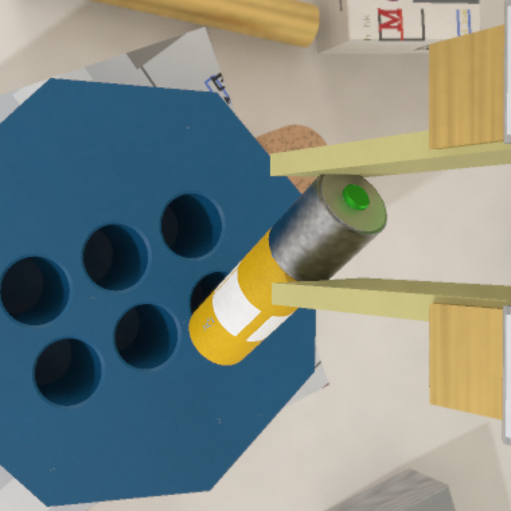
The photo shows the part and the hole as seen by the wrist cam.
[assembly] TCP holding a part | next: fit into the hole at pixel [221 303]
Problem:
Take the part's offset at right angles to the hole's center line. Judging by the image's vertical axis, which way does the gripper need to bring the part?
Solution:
Up

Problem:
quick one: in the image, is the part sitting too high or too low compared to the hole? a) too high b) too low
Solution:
b

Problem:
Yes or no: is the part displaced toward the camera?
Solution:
Yes

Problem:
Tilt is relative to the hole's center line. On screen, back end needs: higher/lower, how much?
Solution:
Lower, 35°

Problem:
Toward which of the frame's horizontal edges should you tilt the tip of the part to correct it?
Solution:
Toward the top edge

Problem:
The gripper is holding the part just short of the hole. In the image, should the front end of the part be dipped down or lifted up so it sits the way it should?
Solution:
up
